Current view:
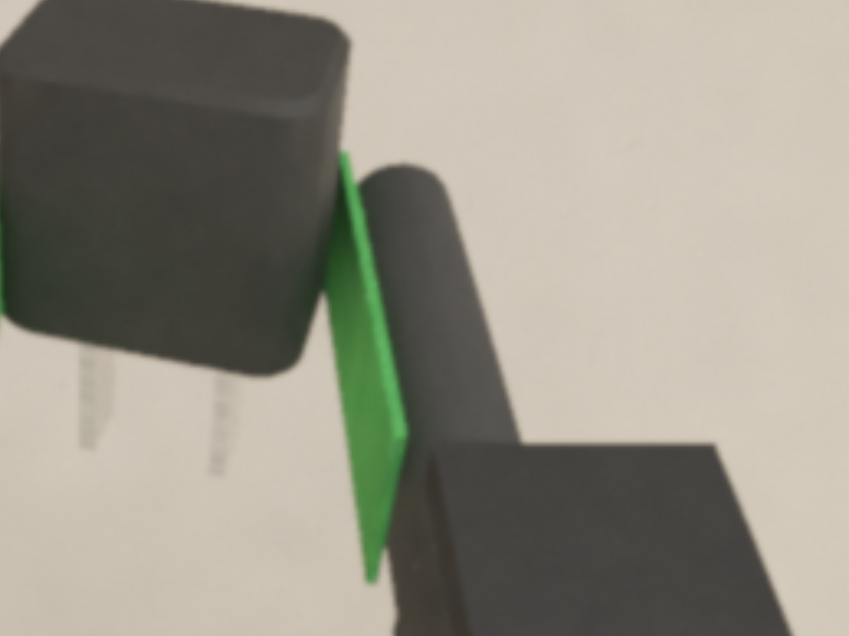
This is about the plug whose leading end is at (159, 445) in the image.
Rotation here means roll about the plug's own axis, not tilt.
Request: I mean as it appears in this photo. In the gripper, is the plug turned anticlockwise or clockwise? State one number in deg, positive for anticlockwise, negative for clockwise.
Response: -15.4
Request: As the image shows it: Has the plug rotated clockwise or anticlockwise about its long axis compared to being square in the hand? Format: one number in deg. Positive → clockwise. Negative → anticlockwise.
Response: 15.4
